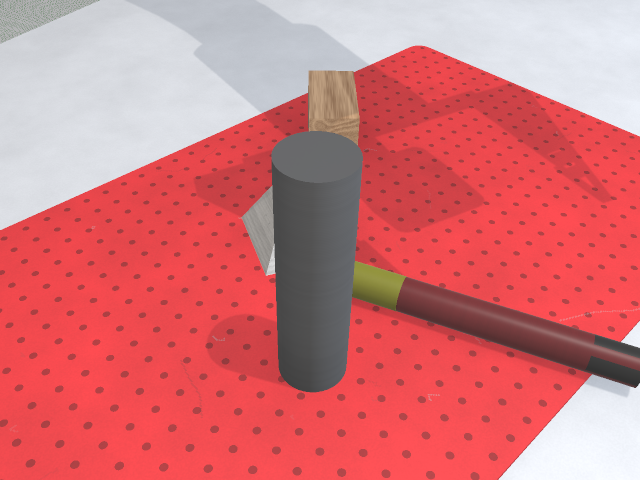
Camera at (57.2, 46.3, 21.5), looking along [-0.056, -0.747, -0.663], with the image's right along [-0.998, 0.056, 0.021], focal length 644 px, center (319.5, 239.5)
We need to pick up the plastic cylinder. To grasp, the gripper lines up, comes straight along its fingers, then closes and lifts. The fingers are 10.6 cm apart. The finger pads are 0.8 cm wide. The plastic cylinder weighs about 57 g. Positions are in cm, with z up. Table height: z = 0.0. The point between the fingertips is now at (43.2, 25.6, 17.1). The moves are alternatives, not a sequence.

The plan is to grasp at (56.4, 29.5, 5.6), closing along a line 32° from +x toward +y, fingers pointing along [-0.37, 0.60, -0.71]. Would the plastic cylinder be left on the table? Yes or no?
No

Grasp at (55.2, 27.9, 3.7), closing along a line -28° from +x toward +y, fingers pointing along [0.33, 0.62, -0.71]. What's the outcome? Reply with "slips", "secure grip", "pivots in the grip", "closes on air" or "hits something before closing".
closes on air

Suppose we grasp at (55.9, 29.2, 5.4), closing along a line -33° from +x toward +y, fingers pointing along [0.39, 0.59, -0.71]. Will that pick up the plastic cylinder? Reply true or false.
true

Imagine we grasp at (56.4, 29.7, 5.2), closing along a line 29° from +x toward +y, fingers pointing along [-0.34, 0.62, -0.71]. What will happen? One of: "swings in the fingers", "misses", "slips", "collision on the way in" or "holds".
holds

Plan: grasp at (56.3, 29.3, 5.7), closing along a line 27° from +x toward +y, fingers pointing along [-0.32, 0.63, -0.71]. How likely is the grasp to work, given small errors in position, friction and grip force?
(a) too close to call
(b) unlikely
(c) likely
a

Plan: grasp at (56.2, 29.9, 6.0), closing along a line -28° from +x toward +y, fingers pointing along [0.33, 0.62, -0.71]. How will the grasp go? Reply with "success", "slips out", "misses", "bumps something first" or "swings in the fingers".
success
